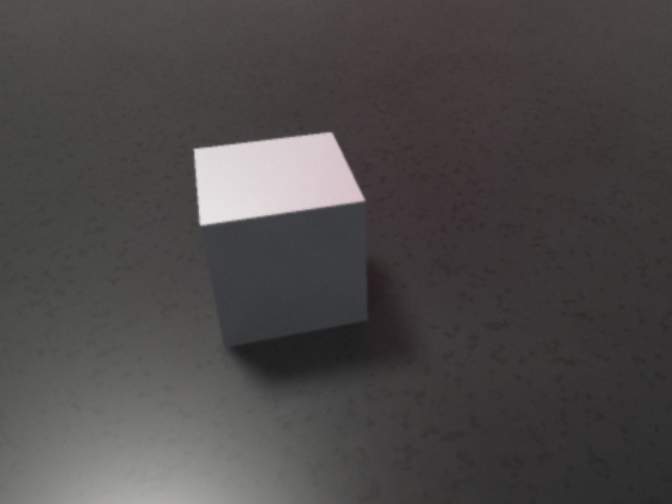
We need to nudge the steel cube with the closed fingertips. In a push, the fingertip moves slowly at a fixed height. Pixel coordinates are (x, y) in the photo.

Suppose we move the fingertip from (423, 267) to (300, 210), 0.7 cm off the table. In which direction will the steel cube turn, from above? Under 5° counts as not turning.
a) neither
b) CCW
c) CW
b
